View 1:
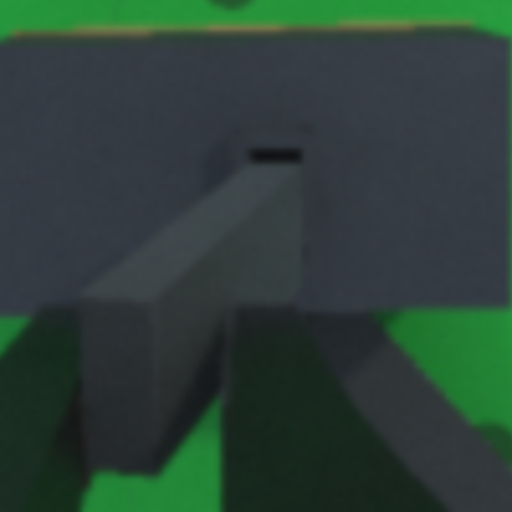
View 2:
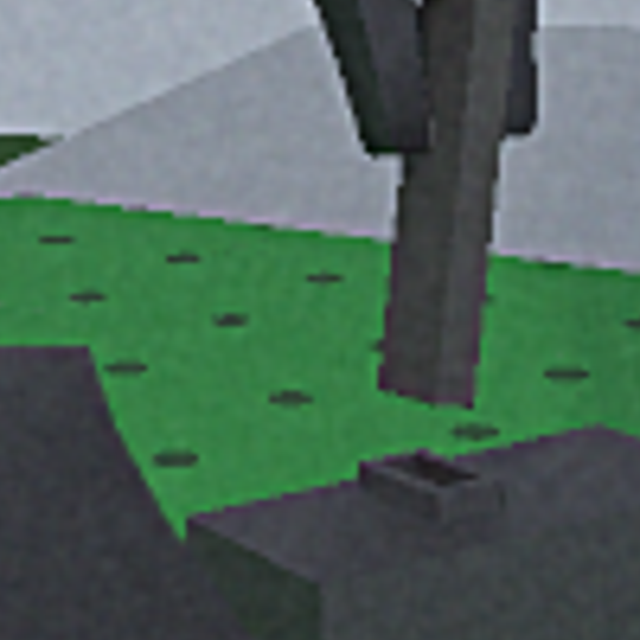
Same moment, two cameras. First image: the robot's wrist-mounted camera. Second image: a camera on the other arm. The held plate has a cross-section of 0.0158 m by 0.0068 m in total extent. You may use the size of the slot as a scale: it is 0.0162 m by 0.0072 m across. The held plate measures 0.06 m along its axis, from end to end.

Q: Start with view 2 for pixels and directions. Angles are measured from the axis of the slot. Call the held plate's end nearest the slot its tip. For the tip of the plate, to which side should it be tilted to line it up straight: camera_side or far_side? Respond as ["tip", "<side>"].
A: ["tip", "far_side"]
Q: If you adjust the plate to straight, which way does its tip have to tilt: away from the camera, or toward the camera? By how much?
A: Away from the camera, 9 degrees
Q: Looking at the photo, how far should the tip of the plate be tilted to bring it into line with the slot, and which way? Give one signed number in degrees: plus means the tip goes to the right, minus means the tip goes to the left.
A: 10°
